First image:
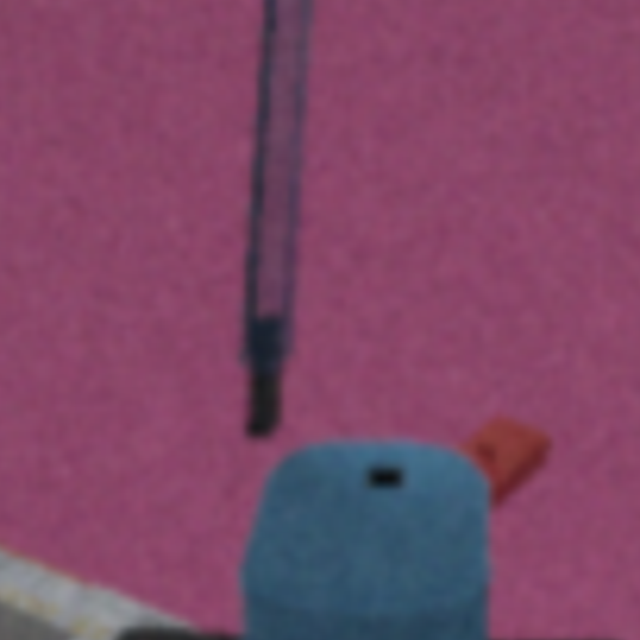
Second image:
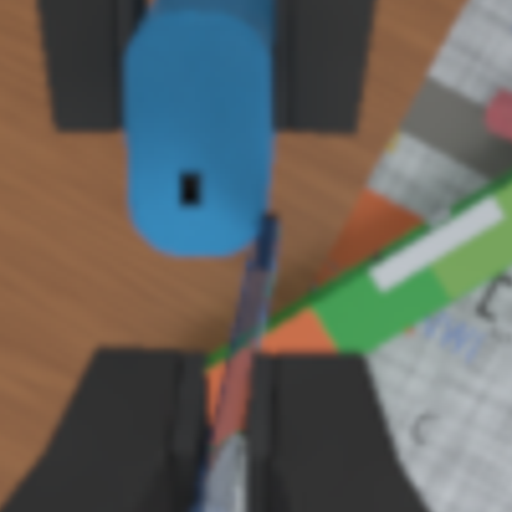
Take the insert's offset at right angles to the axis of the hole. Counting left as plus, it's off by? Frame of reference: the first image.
9.3 mm

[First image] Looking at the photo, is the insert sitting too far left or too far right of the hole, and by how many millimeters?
Too far left, 9.3 mm

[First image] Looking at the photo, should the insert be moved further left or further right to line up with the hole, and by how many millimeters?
Further right, 9.3 mm

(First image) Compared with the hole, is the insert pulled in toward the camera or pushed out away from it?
Pushed out

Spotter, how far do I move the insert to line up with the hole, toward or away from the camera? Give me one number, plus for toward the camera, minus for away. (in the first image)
+4.6 mm

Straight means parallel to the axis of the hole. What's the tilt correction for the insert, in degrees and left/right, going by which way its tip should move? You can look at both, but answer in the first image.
3° right
